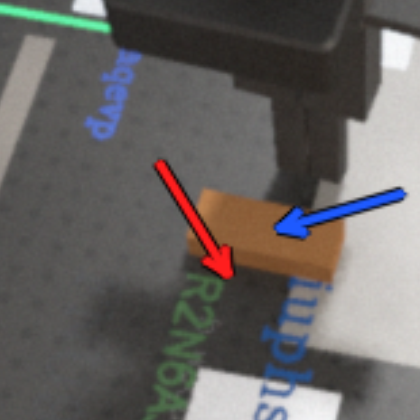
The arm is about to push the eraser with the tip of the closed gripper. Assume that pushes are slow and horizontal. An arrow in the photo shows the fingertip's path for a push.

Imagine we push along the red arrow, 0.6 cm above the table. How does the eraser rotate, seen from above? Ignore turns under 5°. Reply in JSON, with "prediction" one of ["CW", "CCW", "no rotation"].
{"prediction": "CCW"}
